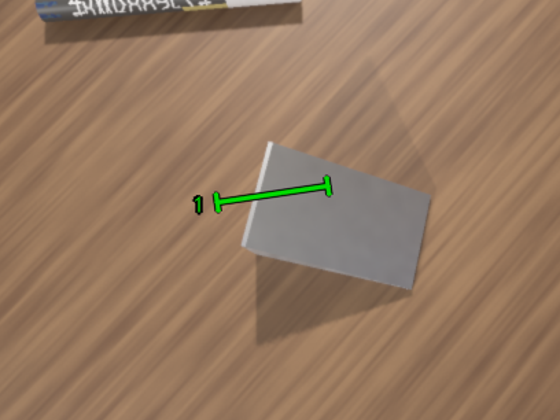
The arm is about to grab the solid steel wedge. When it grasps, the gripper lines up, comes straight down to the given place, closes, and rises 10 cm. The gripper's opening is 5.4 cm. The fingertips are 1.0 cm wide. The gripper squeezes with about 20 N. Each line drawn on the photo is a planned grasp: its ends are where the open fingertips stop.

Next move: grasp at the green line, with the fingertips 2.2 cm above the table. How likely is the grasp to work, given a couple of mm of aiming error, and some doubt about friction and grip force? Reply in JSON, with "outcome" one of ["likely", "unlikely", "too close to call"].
{"outcome": "unlikely"}
